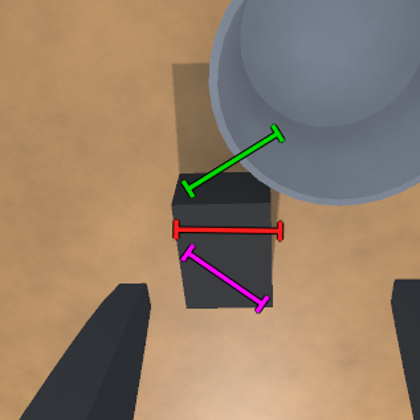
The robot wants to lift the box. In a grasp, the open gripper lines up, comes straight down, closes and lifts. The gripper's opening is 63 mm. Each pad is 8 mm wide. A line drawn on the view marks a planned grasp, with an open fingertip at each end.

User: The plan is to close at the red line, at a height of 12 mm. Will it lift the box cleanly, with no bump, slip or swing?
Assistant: Yes
